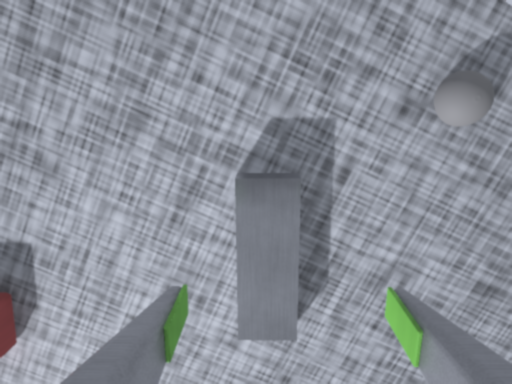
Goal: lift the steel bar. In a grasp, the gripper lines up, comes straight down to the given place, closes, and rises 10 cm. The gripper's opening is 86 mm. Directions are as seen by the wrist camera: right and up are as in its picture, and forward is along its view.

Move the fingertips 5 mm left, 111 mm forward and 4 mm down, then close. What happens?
It's held firmly, and lifts cleanly.

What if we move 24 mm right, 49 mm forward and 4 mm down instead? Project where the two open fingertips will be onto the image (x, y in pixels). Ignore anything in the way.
(245, 280) and (396, 282)

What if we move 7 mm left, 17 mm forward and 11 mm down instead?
(180, 310) and (358, 312)

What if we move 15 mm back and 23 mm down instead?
(180, 368) and (400, 372)

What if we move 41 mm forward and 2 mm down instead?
(202, 279) and (357, 281)

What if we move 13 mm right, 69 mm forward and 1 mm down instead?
(229, 267) and (365, 269)

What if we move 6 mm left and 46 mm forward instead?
(193, 274) and (345, 275)

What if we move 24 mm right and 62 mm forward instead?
(247, 268) and (388, 269)

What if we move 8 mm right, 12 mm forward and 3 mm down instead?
(209, 297) and (393, 299)
